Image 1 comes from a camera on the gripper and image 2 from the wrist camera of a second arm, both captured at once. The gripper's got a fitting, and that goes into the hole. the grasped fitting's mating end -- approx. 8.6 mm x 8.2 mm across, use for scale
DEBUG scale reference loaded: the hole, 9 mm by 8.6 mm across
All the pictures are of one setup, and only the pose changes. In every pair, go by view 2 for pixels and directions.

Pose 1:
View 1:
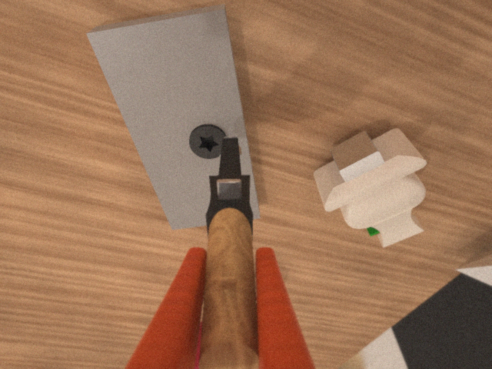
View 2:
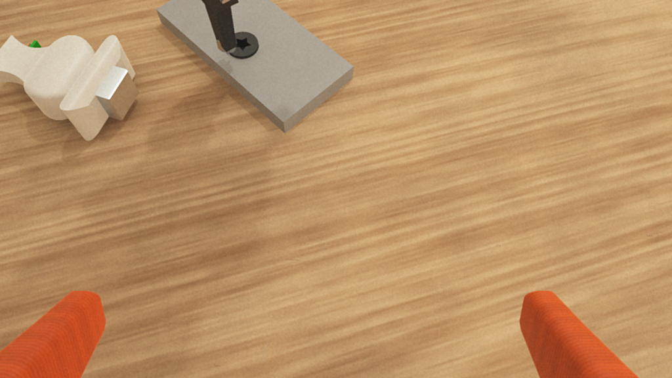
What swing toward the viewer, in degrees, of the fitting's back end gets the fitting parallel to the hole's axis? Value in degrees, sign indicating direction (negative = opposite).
0

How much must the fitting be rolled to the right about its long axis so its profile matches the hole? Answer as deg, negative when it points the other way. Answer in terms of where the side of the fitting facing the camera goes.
9

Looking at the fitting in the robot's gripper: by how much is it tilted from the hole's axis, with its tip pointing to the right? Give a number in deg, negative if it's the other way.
0
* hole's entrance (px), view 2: (242, 43)

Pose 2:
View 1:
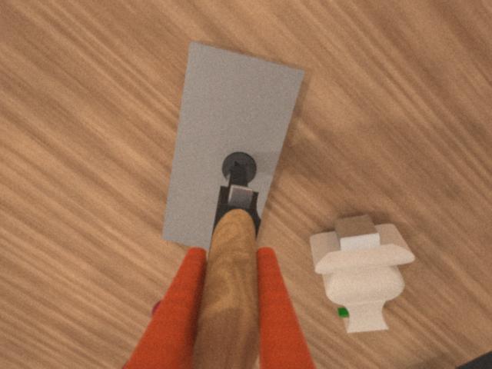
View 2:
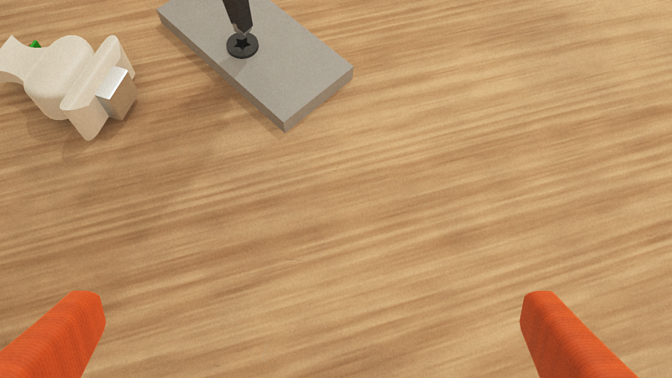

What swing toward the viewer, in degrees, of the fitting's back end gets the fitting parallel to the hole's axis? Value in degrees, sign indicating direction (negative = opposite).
-3

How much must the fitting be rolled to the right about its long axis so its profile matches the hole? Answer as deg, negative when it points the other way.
-2

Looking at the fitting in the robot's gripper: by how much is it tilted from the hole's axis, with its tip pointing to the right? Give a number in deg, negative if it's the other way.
3
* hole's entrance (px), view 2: (242, 43)

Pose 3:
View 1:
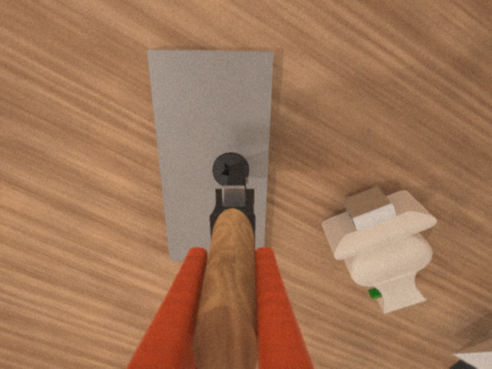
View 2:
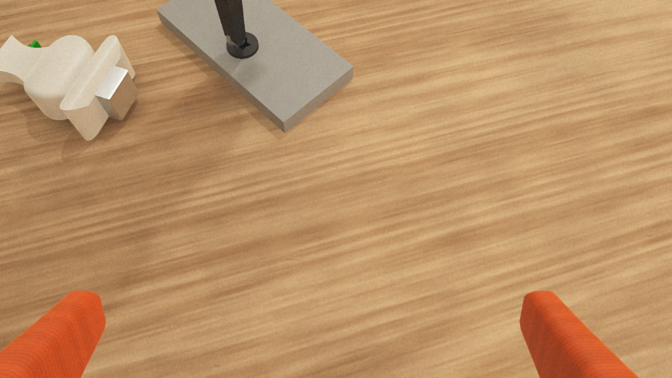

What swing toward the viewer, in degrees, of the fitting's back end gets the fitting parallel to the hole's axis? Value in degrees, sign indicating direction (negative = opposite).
0

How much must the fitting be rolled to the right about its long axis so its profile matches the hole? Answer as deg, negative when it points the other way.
-1

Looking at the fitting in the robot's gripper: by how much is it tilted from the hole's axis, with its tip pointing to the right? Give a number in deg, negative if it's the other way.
0
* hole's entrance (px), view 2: (242, 43)

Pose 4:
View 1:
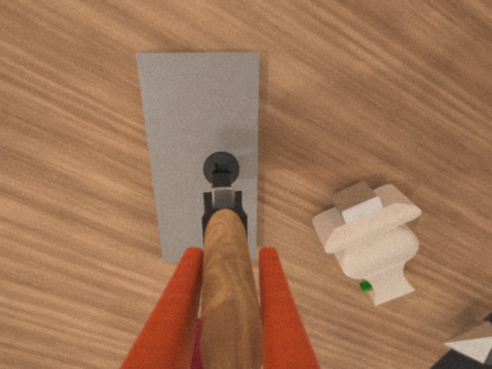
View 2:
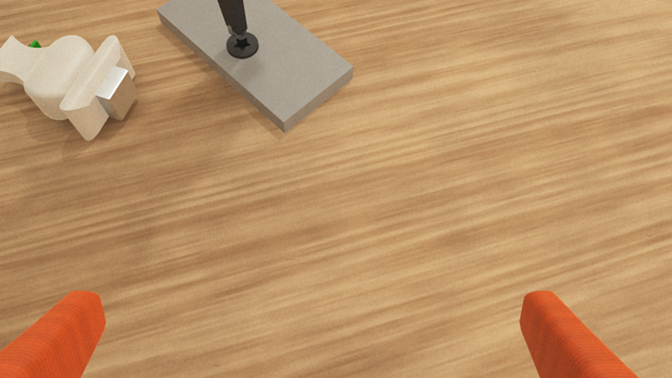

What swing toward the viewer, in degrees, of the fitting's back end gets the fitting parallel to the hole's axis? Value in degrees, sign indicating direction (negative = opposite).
-3

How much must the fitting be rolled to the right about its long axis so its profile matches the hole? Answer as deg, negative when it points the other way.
0

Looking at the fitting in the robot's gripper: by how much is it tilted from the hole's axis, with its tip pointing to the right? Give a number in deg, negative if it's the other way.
2
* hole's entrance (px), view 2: (242, 43)

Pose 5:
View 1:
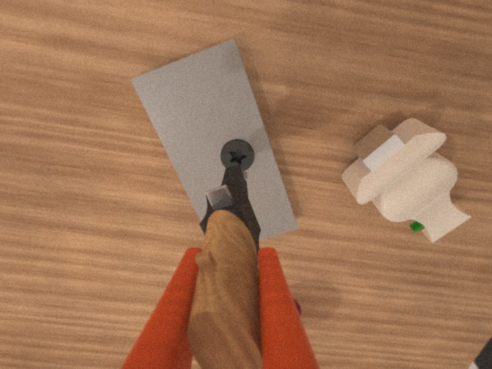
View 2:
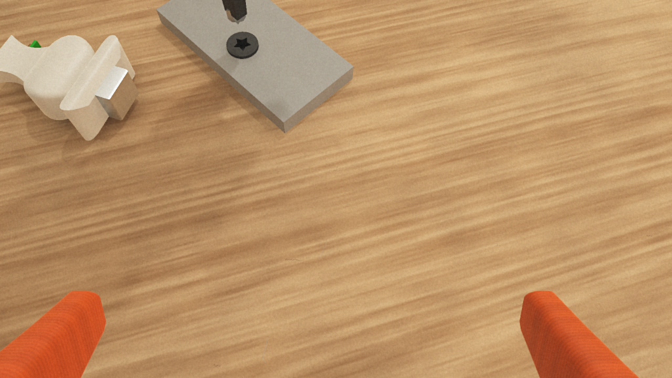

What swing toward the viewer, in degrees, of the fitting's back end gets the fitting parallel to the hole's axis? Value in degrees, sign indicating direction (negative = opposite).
0

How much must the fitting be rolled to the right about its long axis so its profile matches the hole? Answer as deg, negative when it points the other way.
0

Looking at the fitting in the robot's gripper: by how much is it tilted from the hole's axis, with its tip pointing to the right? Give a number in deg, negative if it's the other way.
0
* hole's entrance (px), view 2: (242, 43)

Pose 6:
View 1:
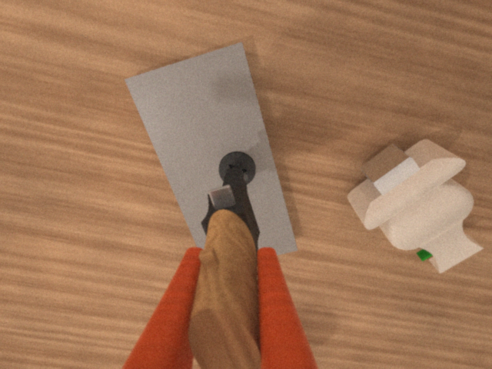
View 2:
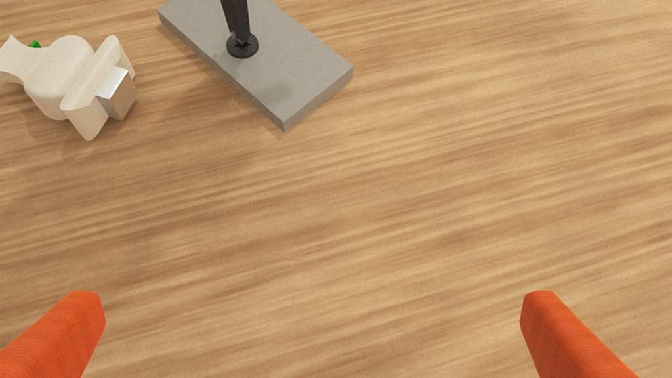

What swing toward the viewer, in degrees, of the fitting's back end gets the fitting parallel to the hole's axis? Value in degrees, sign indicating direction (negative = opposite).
0

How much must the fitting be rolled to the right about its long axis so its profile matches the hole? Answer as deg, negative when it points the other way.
0

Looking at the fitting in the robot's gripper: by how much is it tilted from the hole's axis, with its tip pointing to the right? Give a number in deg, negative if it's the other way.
0
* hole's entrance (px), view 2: (242, 43)
